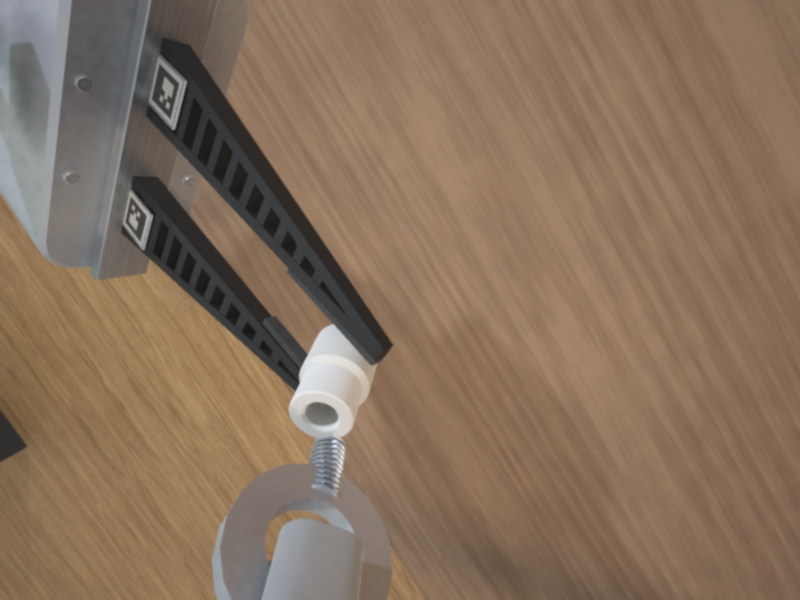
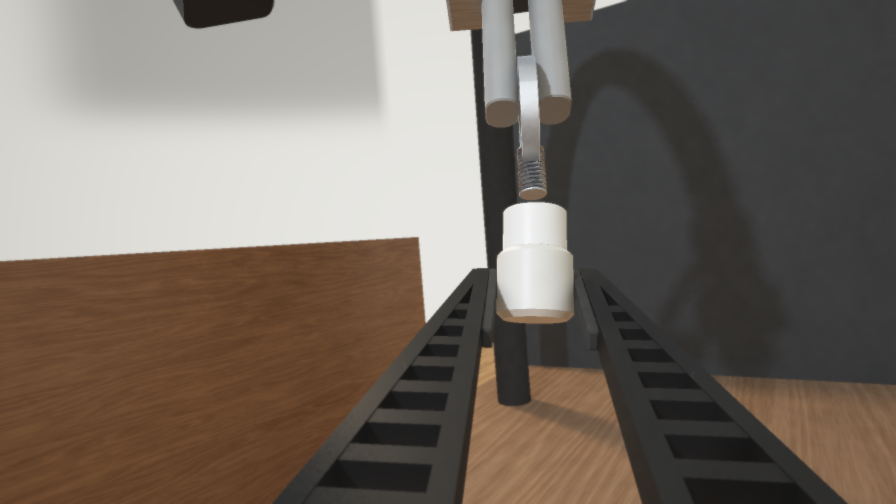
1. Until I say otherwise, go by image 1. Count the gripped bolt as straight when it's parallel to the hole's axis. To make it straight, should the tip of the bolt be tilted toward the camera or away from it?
The tip should be tilted 2° toward the camera.

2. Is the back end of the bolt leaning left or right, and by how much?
Right, 6°

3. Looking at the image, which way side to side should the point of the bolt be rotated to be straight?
Right

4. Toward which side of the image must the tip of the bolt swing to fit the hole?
Right

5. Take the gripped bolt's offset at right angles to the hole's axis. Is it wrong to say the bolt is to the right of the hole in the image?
No
